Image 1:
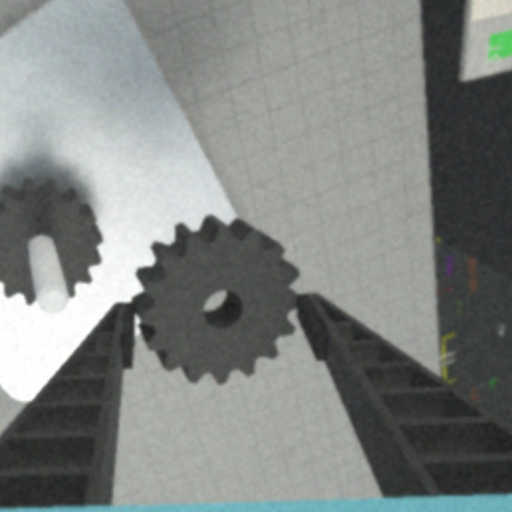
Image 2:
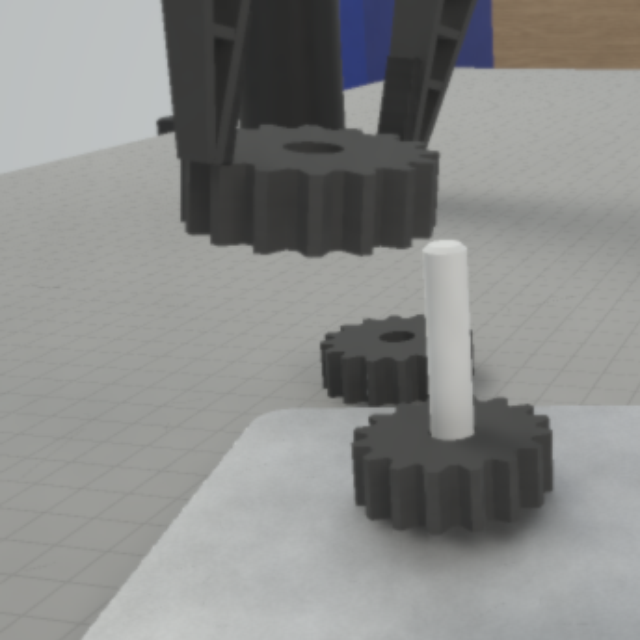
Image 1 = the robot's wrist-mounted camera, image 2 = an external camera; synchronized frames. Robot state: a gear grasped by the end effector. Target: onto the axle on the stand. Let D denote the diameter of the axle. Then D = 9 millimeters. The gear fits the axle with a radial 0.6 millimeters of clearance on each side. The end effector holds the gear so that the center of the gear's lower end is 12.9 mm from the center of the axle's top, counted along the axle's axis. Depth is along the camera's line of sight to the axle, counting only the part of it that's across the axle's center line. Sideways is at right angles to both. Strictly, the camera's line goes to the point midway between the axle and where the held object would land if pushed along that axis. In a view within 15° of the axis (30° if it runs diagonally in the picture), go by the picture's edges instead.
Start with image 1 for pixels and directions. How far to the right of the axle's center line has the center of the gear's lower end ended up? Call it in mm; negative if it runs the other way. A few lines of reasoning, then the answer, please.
Leading end at (208, 292), axle at (53, 301)
Gap along the axis ≈ 12.9 mm
Pushed straight on, it lands at (194, 274)
Its miss has a component of 139.0 px to the right
Scale that way ≈ 3.53 px/mm
Offset = 139.0 / 3.53 = 39.4 mm
Answer: 39.4

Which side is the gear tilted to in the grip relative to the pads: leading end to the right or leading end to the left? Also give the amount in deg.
left, 12°

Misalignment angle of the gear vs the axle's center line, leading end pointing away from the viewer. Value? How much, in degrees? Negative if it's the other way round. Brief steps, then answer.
Leading end at (208, 292)
10 mm back along its center line: (219, 305)
If it were straight, that would be at (220, 309)
The difference has a component of 3.5 px toward the viewer
At about 3.33 px/mm, that's 3.5 / 3.33 = 1.1 mm
Its rear end leans asin(1.1 / 10) = 6° that way, so its leading end points away from the viewer
Answer: 6
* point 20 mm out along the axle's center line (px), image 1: (61, 335)
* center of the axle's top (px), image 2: (444, 243)
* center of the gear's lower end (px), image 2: (311, 222)
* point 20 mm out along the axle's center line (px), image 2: (440, 147)
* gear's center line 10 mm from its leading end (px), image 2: (313, 165)
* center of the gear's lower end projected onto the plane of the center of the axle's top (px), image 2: (316, 295)

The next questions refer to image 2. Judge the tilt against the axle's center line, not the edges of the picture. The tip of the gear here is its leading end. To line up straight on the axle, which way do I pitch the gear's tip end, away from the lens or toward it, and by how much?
Toward the lens, 3°

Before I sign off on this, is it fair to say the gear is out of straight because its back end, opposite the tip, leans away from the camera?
No
